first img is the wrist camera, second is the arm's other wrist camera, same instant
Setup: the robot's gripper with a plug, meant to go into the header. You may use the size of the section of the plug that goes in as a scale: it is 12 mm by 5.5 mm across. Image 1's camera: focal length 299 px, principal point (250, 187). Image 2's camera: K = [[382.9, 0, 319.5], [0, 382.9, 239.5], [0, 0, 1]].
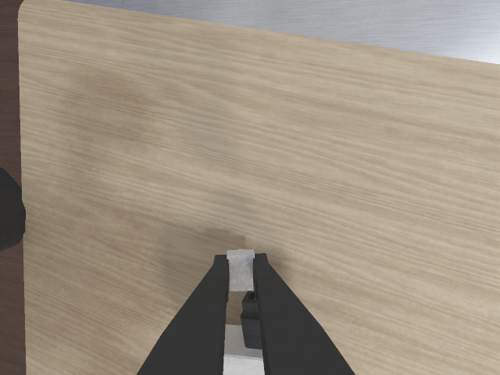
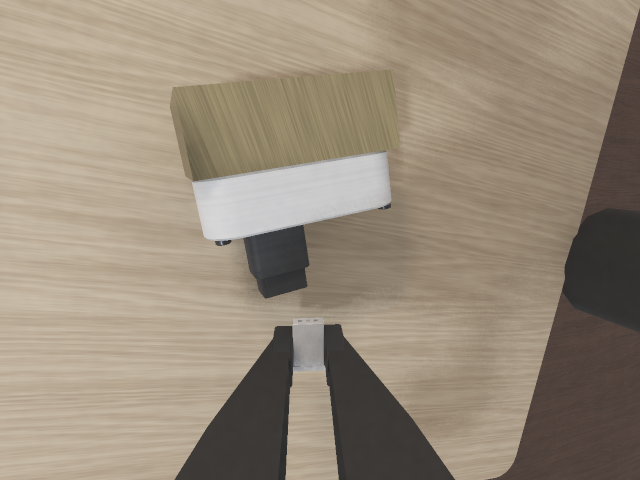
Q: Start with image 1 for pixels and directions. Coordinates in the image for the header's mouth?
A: (259, 296)
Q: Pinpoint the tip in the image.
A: (241, 288)
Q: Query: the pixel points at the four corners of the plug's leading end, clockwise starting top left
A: (229, 285), (253, 285), (253, 290), (229, 291)
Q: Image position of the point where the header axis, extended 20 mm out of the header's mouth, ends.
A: (254, 262)
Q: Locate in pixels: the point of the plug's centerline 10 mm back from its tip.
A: (241, 270)
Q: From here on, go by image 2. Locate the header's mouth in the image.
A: (282, 288)
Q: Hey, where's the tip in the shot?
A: (307, 320)
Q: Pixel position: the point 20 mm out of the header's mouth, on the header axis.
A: (290, 333)
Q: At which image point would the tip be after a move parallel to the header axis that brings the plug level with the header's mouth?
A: (303, 294)
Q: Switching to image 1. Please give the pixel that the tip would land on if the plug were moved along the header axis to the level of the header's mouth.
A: (244, 307)
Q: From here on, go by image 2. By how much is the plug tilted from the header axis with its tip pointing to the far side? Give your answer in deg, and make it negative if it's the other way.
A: 1
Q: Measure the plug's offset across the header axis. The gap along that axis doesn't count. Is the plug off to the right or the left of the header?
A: It's off to the right.
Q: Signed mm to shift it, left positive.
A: 7.7 mm
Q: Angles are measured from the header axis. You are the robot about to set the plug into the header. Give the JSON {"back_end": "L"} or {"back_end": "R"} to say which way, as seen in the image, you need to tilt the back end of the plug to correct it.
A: {"back_end": "R"}
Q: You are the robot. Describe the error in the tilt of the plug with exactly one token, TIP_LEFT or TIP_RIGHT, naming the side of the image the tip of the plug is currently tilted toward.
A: TIP_RIGHT
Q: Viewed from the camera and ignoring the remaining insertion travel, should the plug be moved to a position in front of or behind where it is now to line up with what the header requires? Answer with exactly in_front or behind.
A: behind
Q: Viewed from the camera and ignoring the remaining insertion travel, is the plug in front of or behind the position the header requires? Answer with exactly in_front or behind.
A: in_front
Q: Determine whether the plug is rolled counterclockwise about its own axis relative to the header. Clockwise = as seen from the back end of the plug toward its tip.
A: Yes
